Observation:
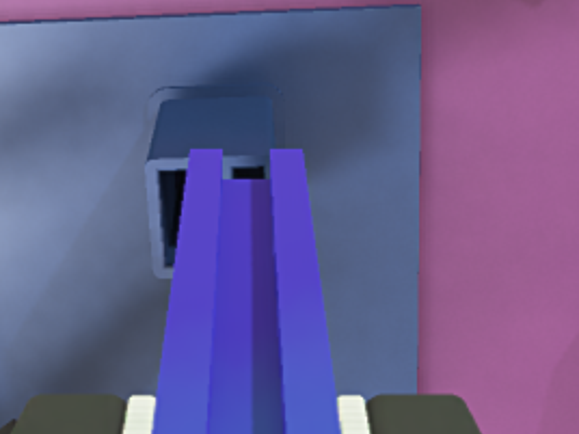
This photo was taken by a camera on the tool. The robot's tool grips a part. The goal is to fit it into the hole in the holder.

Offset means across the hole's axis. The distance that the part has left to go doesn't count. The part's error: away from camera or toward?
Toward the camera.
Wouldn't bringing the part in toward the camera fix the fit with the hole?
No
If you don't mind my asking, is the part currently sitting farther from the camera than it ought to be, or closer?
closer
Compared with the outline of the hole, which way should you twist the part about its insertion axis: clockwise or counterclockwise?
Twist it counterclockwise.
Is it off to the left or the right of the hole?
right
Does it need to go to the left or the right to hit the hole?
left
